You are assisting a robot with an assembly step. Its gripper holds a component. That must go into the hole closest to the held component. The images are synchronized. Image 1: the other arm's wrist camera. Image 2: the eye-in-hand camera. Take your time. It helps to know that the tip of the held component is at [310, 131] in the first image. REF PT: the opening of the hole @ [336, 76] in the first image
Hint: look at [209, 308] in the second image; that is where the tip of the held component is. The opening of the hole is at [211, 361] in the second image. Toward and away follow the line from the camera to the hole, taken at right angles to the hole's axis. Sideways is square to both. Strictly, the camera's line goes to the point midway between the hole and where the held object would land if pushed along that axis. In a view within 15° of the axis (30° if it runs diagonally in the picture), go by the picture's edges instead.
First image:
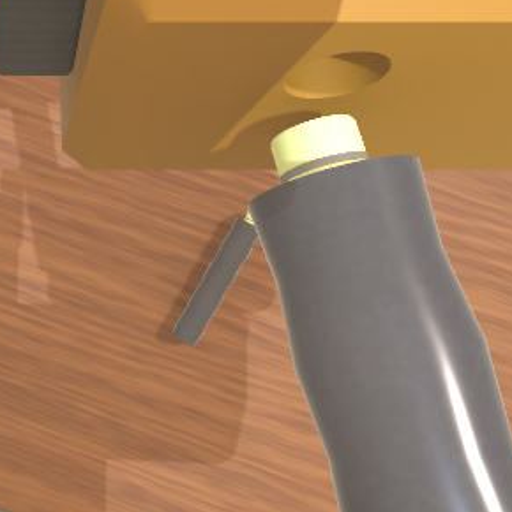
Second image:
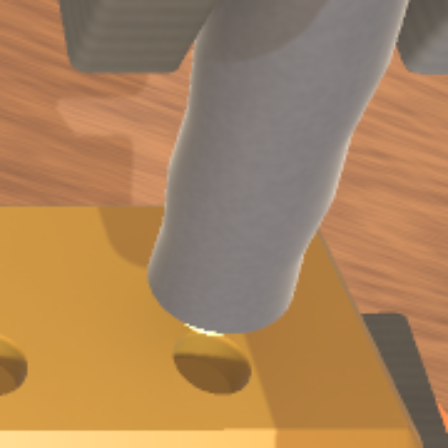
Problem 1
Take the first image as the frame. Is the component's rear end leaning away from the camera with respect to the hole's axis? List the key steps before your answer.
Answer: If it were straight, the component would be seen about 69° from end-on
It's seen about 74° from end-on
Its rear end leans 74 - 69 = 5° away from the camera, so its tip points toward the camera
Answer: yes
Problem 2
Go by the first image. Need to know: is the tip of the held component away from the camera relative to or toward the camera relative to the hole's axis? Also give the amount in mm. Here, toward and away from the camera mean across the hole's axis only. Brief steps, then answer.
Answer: The first image: tip at [310, 131], hole at [336, 76]
The second image: tip at [209, 308], hole at [211, 361]
Let g be the gap along the axis, d the offset away from the first image's camera, and s the offset to the right in the first image
s ≈ -2.4 mm
In the first image it looks 4.1 mm out along the axis: 0.91 g + 0.42 d + 0.01 s = 4.1
In the second image it looks -2.9 mm across the axis (right is positive): -0.94 d - 0.34 s = -2.9
Solving: g = 2.7 mm, d = 4.0 mm
Answer: 4.0 mm away
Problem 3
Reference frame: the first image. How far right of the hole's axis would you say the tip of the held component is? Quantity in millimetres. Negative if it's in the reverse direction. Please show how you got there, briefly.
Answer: Tip at [310, 131], hole at [336, 76]
Gap along the axis ≈ 2.7 mm
Pushed straight in, it lands at [306, 102]
Its miss has a component of 32.9 px left
Scale that way ≈ 13.81 px/mm
Offset = 32.9 / 13.81 = 2.4 mm
Answer: -2.4
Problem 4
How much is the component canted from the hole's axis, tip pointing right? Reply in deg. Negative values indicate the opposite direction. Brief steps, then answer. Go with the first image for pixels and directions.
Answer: Tip at [310, 131]
20 mm back along its center line: [388, 368]
If it were straight, that would be at [345, 372]
The difference has a component of 43.3 px right
At about 14.98 px/mm, that's 43.3 / 14.98 = 2.9 mm
Its rear end leans asin(2.9 / 20) = 8° that way, so its tip points left
Answer: -8
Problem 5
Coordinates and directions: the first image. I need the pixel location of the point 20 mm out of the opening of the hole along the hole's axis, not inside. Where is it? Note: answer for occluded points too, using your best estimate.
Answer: [376, 330]
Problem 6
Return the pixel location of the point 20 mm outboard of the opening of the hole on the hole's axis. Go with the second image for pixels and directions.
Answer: [298, 229]
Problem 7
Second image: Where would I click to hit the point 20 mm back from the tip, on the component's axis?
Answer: [252, 167]
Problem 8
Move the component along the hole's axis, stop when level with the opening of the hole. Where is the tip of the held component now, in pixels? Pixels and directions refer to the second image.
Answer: [200, 324]
